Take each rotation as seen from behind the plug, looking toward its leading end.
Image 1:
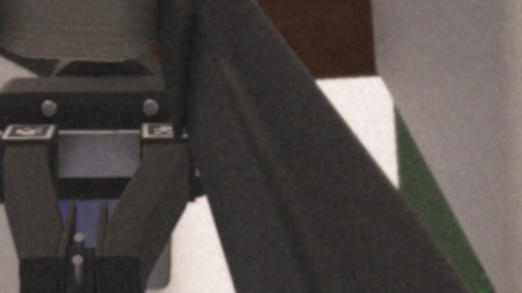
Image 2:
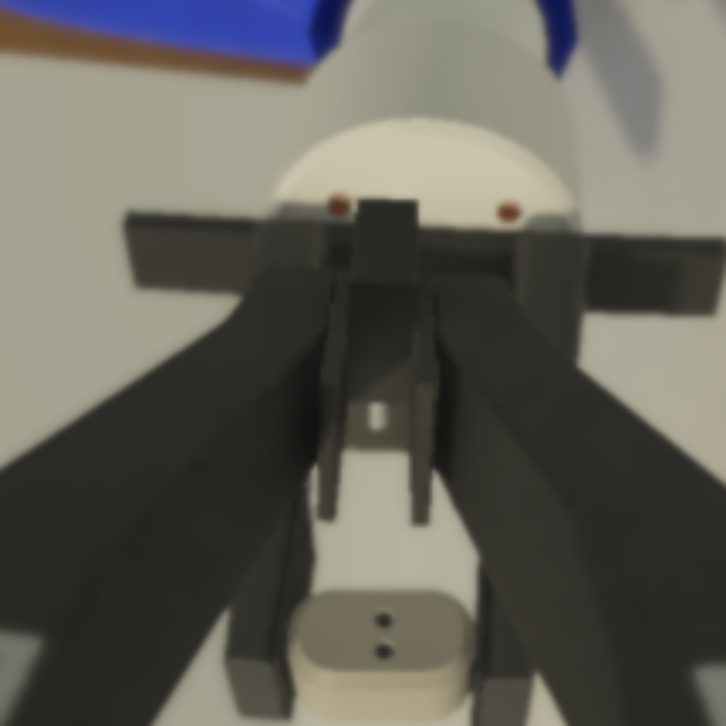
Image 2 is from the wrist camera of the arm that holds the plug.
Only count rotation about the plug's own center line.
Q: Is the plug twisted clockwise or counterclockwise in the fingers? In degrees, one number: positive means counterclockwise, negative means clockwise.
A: 0
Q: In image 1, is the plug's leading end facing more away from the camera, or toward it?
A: Toward
